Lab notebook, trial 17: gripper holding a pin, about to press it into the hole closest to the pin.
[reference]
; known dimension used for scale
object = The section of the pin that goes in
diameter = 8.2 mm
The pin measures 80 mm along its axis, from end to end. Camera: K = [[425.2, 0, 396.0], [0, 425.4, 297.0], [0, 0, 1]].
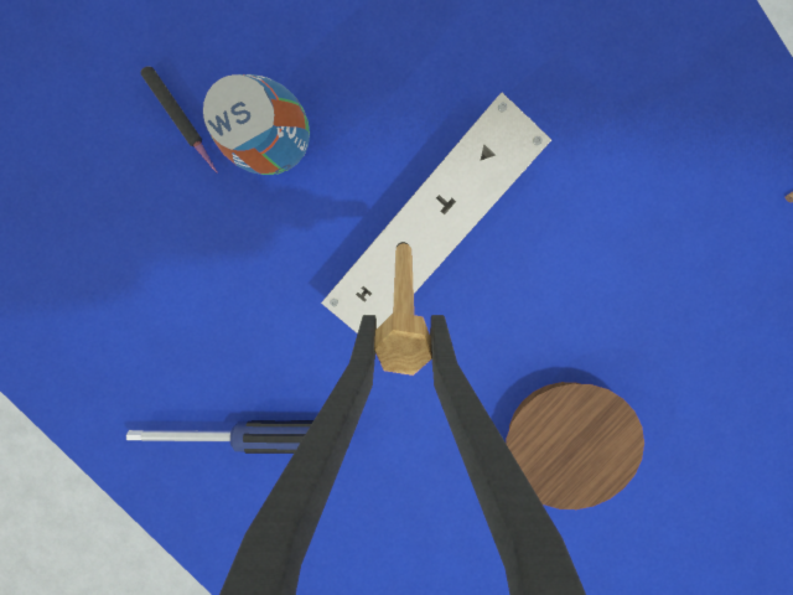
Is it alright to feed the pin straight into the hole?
Not yet. Tilt the pin's back end 20.6° toward the top of the picture, pivoting on its tip. Shift the pin 0.001 m to the left and 0.001 m toward the bottom of the picture. Then guide it straight in.
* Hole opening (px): (403, 249)
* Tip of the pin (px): (403, 251)
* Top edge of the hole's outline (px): (403, 241)
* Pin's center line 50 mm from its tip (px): (403, 305)
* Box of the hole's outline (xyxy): [395, 241, 410, 256]
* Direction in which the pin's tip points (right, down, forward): [0.02, -0.52, 0.85]
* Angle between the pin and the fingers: 0.0°

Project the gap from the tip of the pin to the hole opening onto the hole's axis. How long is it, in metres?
Unclear when looking along the axis: roughly 0.022 to 0.047 m. A side view would settle it.
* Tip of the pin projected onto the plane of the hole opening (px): (404, 247)
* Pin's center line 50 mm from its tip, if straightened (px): (402, 261)
